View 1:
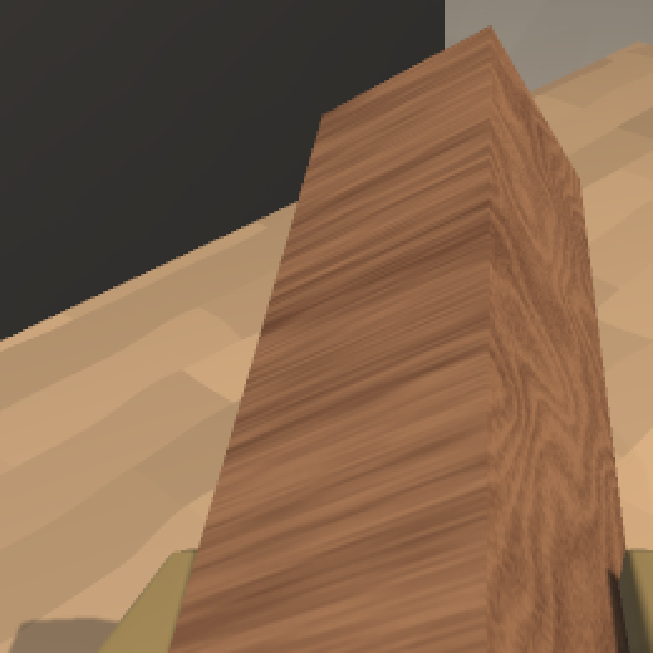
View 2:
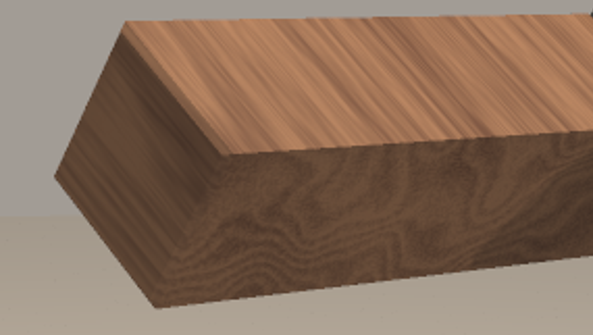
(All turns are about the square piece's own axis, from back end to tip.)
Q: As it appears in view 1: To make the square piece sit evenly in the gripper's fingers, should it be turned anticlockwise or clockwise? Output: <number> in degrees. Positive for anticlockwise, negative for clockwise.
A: -31.1
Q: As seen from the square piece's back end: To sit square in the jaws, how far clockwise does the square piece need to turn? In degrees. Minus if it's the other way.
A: 31.1
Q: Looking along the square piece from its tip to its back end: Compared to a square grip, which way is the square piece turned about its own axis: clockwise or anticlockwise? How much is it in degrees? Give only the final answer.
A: clockwise, 31.1°
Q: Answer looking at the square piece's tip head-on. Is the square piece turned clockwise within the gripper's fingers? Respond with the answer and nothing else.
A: yes
